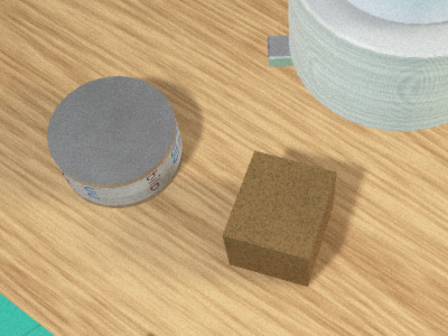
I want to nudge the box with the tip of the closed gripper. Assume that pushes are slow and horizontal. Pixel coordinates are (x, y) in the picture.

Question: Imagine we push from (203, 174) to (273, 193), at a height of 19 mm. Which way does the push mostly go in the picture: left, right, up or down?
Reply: right

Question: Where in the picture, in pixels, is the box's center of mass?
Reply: (281, 219)

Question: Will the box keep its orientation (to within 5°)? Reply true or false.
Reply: false
